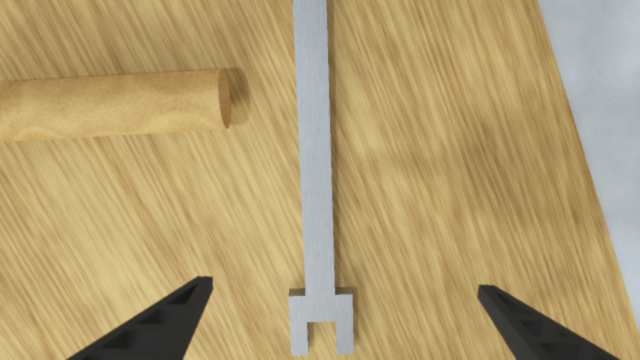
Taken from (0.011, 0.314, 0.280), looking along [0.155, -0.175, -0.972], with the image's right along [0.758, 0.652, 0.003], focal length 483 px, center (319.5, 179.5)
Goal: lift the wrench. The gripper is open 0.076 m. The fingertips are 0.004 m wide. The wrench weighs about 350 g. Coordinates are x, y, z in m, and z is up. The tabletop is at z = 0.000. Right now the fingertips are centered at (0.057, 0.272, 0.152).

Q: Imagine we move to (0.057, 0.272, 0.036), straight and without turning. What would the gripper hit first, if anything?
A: Nothing

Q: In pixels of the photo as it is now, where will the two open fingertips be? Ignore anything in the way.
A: (260, 184) and (406, 189)

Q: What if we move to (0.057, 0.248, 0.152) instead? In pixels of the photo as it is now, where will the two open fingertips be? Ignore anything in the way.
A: (163, 338) and (420, 345)

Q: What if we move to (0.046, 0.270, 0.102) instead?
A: (214, 211) and (411, 217)
